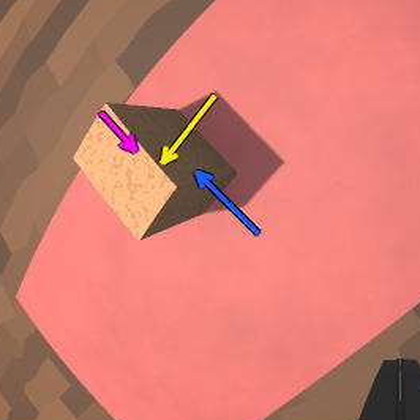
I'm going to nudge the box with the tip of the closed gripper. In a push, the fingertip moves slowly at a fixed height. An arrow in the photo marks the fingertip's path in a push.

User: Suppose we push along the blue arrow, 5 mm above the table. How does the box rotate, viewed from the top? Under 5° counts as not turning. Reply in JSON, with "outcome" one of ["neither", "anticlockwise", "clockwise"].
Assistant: {"outcome": "neither"}
